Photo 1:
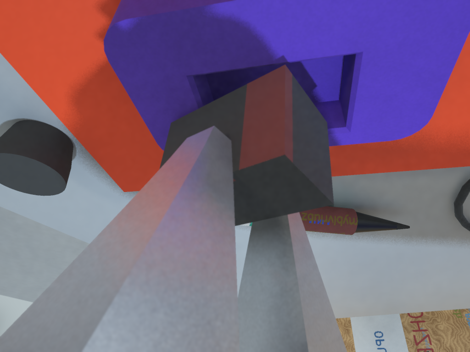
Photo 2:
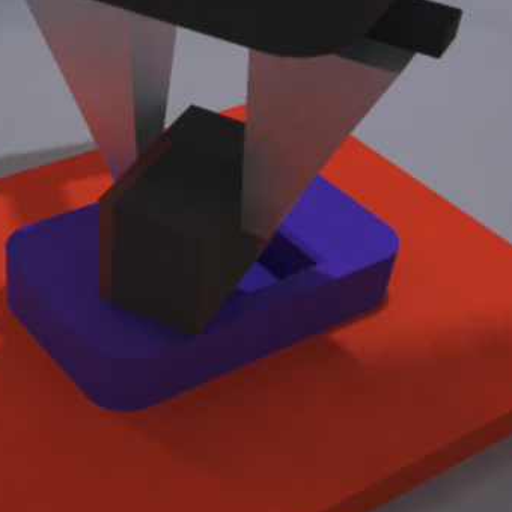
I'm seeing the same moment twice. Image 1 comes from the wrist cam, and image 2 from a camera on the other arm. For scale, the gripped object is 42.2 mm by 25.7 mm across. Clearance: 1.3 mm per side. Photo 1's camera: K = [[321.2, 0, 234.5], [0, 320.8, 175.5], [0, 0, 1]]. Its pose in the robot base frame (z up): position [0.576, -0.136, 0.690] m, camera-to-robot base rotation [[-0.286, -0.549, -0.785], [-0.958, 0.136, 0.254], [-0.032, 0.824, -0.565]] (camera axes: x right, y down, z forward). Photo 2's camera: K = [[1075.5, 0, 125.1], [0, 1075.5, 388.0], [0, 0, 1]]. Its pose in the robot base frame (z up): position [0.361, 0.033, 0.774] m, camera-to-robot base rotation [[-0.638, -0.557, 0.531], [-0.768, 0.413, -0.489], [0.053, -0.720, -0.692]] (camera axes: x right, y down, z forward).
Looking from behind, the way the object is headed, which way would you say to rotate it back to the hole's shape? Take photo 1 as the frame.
Clockwise.

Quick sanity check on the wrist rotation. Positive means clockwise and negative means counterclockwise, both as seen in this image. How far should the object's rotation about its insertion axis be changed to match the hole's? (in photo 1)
26°

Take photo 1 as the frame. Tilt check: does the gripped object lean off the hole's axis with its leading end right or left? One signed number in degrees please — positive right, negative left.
+3

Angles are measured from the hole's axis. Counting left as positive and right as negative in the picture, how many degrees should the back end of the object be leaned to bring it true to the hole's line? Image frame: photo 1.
-3°

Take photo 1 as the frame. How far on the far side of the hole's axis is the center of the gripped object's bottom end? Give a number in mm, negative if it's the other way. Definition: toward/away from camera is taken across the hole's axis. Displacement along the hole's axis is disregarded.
+3.7

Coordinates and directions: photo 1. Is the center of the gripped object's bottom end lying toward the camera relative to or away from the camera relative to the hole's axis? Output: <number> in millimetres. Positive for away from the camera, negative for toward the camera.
+3.7

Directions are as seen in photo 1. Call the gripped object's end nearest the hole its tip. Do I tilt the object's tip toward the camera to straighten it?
No.

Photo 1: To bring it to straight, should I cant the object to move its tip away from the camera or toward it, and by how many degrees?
Tip away from the camera, 2°
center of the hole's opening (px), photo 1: [275, 106]
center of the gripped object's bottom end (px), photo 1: [246, 122]
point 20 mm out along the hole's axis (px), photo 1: [278, 157]
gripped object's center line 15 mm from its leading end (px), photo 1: [243, 161]
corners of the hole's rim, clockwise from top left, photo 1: [192, 79], [357, 56], [346, 130], [215, 142]
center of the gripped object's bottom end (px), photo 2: [189, 265]
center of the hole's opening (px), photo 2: [213, 256]
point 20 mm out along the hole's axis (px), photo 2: [222, 187]
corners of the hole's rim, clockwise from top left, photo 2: [104, 253], [248, 202], [320, 259], [172, 318]
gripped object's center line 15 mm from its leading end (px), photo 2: [194, 215]
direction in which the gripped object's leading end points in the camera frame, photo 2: [-0.02, 0.68, 0.74]
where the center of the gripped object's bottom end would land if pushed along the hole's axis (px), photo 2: [188, 274]
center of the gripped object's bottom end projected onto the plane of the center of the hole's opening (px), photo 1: [246, 116]
